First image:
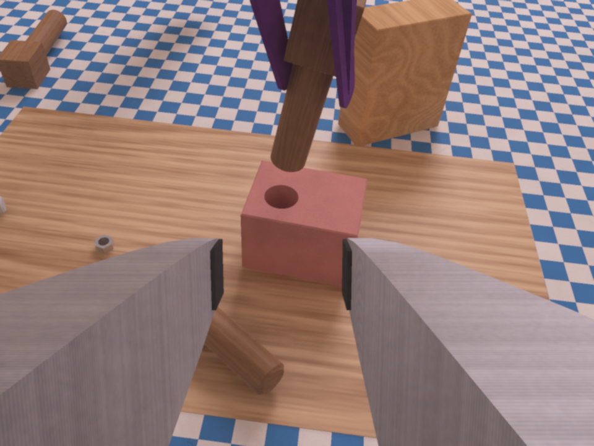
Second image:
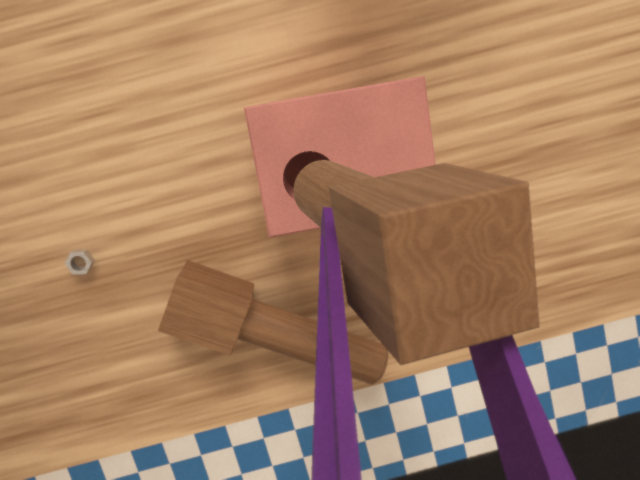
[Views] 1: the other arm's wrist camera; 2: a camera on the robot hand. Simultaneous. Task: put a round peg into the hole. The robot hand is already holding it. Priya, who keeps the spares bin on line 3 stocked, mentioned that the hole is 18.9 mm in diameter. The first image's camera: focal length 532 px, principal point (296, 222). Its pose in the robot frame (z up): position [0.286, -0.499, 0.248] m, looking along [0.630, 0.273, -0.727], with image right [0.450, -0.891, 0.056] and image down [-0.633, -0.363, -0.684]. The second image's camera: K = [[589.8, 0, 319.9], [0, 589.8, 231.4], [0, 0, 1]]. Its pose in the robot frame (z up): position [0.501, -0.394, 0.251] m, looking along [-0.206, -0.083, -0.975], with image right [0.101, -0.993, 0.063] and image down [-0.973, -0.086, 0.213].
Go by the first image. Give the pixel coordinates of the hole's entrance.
(281, 196)
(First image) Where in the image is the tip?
(287, 161)
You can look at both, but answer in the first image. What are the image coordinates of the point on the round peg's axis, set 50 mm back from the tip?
(309, 81)
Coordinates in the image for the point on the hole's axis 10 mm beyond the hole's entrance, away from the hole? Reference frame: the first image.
(282, 183)
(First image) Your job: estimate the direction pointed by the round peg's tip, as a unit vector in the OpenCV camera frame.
[-0.21, 0.62, 0.75]
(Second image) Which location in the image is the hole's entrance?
(309, 178)
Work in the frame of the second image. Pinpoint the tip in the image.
(321, 189)
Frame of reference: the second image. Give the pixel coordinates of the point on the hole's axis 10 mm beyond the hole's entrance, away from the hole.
(311, 181)
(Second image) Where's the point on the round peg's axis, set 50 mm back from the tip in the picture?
(372, 220)
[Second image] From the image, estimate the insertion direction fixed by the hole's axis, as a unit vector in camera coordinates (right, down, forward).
[-0.06, -0.21, 0.98]
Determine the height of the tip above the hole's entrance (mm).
25.9 mm
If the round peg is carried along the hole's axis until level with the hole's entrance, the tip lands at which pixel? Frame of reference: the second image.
(316, 178)
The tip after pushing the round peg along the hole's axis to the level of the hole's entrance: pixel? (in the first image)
(285, 198)
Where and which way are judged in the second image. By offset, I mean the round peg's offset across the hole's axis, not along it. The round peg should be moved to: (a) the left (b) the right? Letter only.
a
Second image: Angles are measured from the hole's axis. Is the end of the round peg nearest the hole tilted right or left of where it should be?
left
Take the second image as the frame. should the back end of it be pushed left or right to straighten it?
left
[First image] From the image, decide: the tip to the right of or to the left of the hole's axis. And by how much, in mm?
right, 2.2 mm
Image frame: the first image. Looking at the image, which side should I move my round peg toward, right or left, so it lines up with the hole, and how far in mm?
Left, 2.2 mm
